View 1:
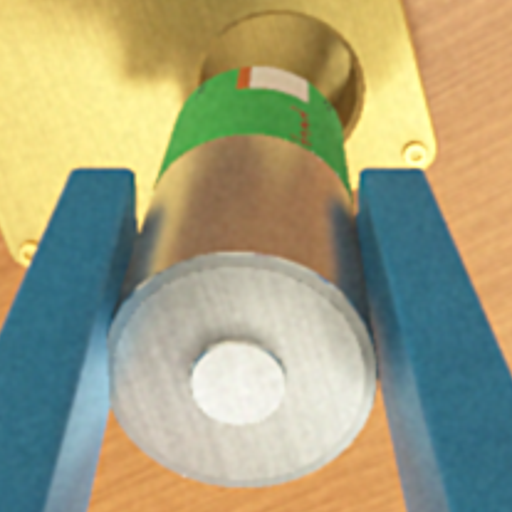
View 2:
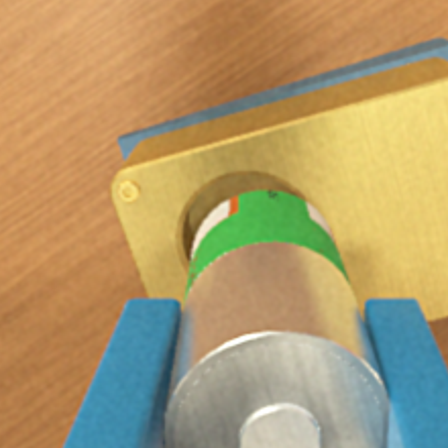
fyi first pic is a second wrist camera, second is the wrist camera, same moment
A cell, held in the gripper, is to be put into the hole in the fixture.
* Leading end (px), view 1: [257, 147]
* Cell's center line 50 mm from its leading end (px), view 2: [275, 390]
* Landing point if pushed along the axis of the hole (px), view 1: [257, 107]
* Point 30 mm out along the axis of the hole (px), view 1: [281, 159]
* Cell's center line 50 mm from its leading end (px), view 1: [243, 317]
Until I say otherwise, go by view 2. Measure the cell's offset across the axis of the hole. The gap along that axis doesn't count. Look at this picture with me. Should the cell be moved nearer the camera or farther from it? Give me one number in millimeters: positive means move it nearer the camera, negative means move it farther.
-3.4 mm
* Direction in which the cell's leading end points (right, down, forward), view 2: [-0.06, -0.25, 0.97]
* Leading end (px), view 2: [264, 258]
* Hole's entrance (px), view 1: [278, 93]
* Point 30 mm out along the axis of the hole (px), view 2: [245, 294]
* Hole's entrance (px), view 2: [248, 239]
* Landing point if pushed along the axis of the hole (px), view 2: [264, 227]
